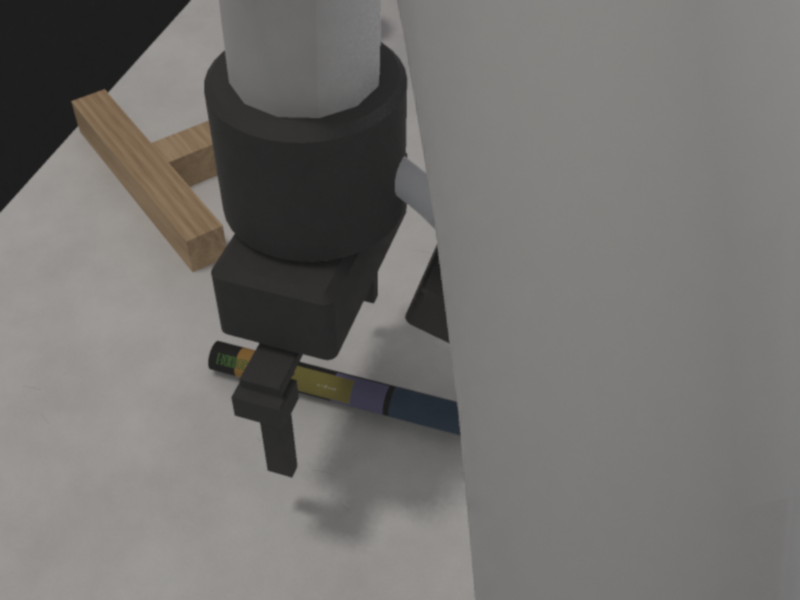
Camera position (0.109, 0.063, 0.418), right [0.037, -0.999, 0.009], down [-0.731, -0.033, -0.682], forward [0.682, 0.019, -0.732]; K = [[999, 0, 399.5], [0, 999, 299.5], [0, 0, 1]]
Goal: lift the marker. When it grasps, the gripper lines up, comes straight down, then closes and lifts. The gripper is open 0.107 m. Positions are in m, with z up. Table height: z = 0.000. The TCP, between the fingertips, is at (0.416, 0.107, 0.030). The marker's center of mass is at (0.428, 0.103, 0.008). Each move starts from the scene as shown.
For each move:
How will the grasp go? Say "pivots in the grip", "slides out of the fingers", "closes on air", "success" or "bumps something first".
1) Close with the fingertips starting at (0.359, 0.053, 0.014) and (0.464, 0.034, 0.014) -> slides out of the fingers
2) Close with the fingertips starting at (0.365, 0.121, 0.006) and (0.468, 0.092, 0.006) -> success
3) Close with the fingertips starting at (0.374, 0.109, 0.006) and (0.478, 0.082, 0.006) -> success
